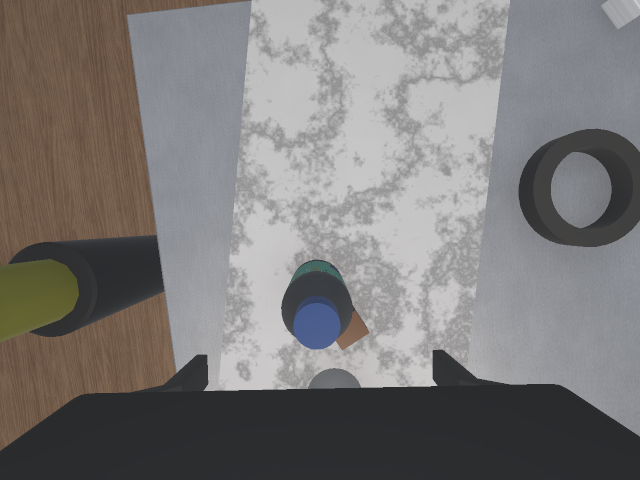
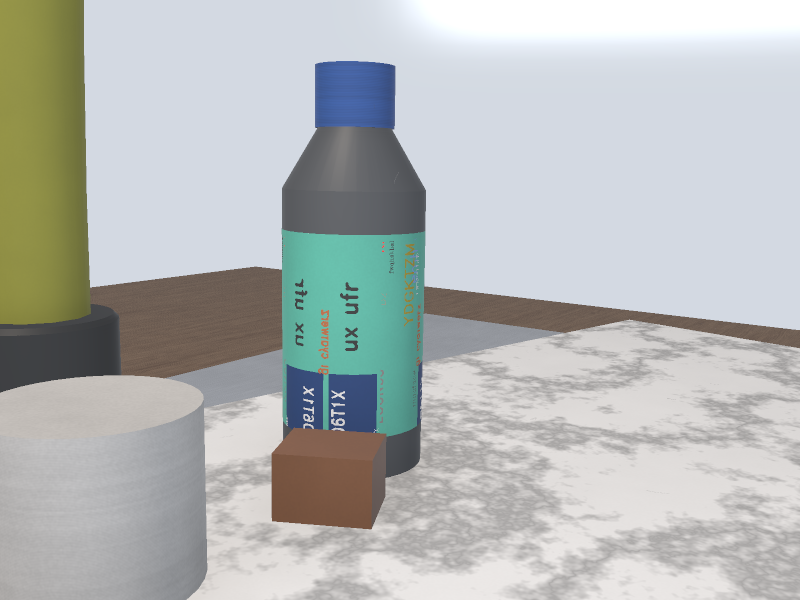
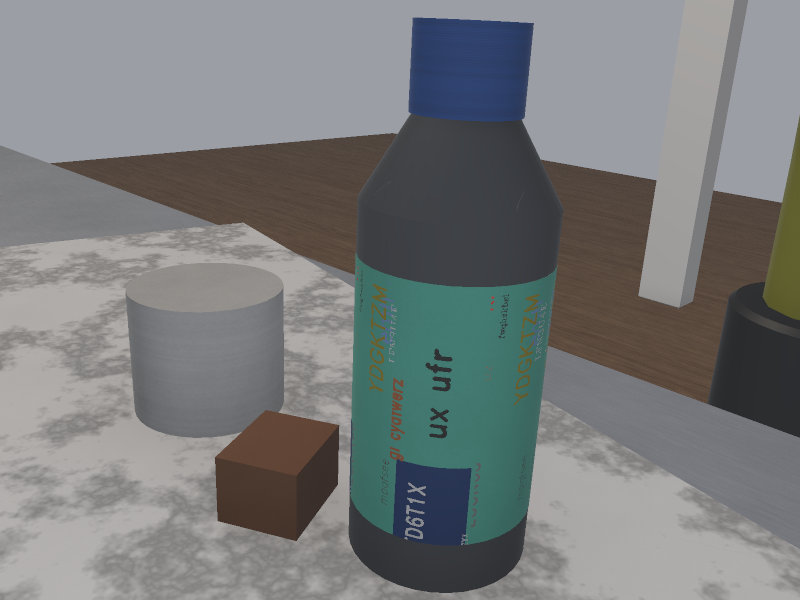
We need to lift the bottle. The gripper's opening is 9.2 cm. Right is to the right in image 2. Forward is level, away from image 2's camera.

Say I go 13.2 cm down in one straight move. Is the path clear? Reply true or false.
false
